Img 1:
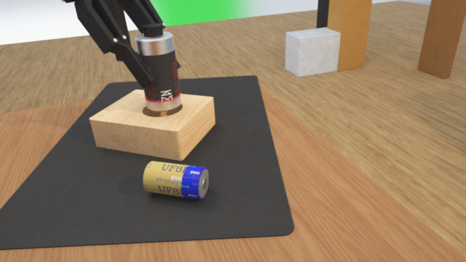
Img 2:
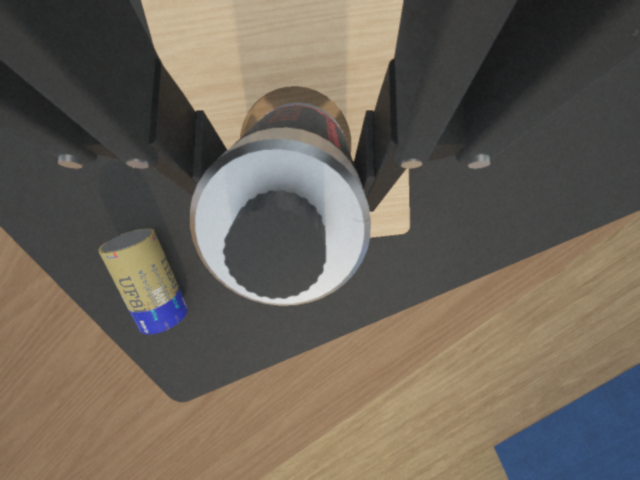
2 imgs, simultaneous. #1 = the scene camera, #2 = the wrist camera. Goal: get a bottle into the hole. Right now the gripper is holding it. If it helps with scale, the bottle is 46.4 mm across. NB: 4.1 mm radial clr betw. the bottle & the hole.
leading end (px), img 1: (164, 105)
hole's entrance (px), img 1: (162, 108)
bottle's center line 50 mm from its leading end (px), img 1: (158, 69)
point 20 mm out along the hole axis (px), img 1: (160, 94)
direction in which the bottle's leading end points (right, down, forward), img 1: [0.05, 0.88, 0.47]
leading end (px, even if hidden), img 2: (298, 153)
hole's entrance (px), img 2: (295, 146)
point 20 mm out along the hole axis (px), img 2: (293, 155)
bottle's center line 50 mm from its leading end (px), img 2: (291, 183)
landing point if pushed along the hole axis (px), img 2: (299, 151)
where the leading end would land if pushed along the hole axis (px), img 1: (164, 108)

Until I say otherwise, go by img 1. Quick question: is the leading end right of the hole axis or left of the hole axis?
right

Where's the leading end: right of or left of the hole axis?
right

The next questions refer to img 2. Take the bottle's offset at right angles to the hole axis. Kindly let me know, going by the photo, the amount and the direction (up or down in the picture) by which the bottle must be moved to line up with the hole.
Up, 2 mm
